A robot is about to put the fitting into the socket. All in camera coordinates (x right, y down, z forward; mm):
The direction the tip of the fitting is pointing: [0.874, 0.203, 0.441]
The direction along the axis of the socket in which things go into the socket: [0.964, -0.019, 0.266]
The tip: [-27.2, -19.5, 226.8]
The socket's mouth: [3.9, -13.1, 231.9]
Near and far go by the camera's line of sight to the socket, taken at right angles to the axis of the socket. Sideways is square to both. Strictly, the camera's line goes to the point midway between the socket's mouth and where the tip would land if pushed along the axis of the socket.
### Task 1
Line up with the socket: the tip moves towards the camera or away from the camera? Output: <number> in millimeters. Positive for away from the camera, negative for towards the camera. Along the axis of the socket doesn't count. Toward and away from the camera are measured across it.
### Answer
-4
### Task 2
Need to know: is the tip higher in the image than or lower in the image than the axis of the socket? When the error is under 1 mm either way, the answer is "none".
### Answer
higher
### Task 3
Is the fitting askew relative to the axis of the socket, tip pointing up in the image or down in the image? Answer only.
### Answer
down
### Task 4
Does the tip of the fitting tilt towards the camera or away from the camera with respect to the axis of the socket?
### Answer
away
